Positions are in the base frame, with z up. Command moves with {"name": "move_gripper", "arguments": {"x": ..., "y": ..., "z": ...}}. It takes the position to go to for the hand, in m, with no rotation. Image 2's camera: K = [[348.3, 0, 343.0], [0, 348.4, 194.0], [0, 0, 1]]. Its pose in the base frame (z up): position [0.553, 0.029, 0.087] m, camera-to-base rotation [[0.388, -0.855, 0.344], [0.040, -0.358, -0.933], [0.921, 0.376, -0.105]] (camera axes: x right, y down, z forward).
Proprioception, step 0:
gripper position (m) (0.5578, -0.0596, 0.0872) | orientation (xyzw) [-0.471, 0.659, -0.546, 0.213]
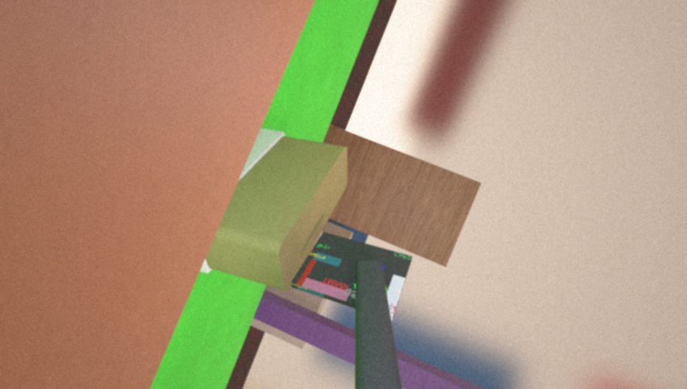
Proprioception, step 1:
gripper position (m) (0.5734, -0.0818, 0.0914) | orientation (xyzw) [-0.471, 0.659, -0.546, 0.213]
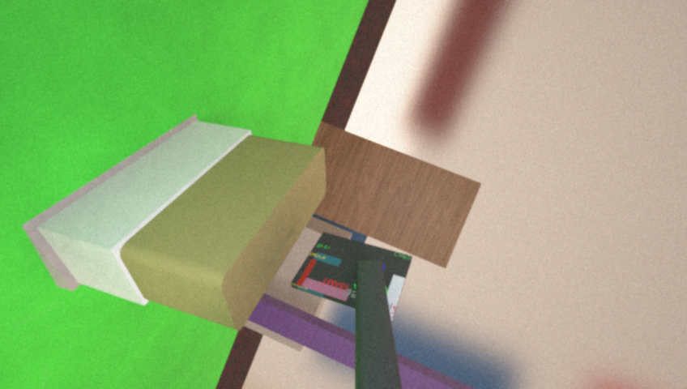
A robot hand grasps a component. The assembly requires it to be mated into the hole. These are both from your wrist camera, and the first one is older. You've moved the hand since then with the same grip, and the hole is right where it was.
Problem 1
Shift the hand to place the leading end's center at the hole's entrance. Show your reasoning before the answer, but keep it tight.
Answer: Now at (0.5734, -0.0818, 0.0914)
Move by (-0.0026, 0.0035, -0.0090)
x: 0.5734 - 0.0026 = 0.5708
y: -0.0818 + 0.0035 = -0.0783
z: 0.0914 - 0.0090 = 0.0824
=> {"name": "move_gripper", "arguments": {"x": 0.5708, "y": -0.0783, "z": 0.0824}}

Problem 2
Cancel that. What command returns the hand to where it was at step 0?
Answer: {"name": "move_gripper", "arguments": {"x": 0.5578, "y": -0.0596, "z": 0.0872}}
